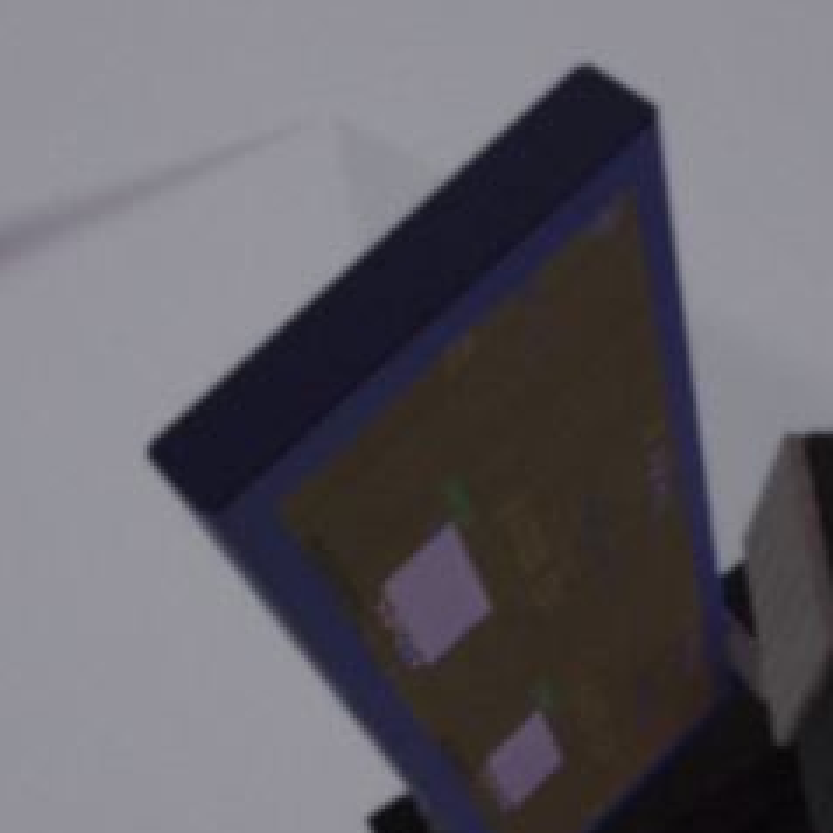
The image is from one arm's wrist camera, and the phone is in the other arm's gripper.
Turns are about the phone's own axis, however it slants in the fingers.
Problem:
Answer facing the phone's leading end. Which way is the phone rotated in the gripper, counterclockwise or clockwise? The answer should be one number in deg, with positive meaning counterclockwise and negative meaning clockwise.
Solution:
10
